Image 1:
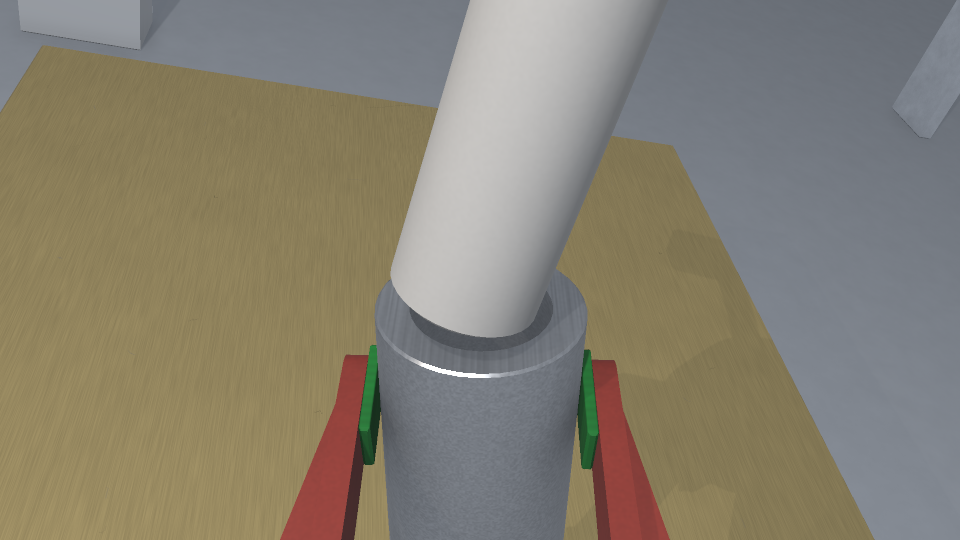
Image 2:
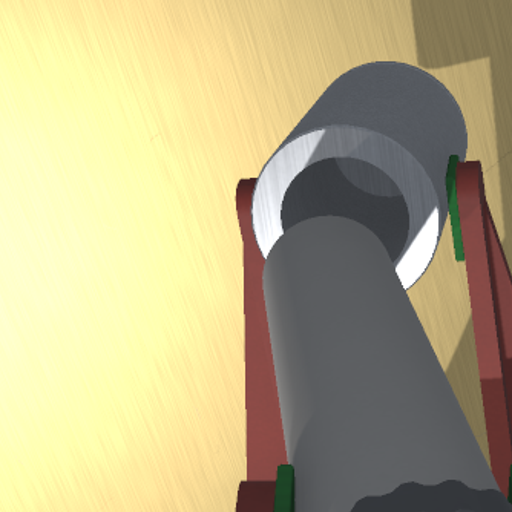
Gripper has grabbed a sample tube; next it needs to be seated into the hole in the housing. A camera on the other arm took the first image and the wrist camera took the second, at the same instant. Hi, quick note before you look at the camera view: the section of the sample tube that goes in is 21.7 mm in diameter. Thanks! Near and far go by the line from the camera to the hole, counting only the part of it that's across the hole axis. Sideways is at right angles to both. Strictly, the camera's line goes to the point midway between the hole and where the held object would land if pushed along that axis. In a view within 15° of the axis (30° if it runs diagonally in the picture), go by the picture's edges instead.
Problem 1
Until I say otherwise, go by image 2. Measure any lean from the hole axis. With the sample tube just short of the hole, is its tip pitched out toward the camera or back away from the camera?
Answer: Back away from the camera
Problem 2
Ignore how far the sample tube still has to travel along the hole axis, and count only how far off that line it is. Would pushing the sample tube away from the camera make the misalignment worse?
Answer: Yes
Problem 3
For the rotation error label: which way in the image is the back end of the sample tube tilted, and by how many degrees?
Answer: Right, 12°
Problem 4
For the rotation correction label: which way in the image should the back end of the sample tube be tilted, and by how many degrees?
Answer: Left, 12°
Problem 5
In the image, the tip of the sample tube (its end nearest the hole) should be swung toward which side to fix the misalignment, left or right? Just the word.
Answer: right
